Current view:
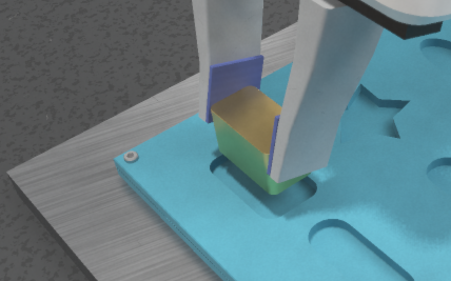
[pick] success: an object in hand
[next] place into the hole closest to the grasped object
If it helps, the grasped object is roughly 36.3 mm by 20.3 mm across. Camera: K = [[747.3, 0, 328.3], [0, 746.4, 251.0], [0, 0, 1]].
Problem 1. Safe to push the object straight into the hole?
Yes. It's lined up and straight, so slide it straight in.

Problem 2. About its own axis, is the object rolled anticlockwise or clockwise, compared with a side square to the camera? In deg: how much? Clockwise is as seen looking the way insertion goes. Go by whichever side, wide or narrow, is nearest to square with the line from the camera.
anticlockwise, 32°

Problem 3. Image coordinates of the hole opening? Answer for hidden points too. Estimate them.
x=262, y=177

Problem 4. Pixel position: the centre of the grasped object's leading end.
x=264, y=159

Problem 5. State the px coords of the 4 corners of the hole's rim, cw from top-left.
x=203, y=165, x=256, y=134, x=323, y=189, x=268, y=224

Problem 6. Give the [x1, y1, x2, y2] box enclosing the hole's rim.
[203, 134, 323, 224]

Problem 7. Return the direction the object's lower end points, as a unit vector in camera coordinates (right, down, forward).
[0.04, 0.64, 0.77]

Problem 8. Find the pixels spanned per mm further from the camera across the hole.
1.8

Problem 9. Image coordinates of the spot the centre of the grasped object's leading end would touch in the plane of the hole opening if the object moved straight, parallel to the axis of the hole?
x=266, y=173

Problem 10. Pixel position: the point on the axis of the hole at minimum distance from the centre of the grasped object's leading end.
x=260, y=163
